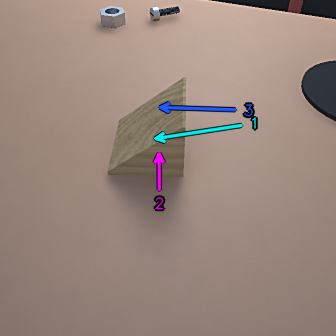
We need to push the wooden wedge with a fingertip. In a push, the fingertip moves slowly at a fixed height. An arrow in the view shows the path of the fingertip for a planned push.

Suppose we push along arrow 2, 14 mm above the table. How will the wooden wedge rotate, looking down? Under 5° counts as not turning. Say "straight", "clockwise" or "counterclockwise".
straight
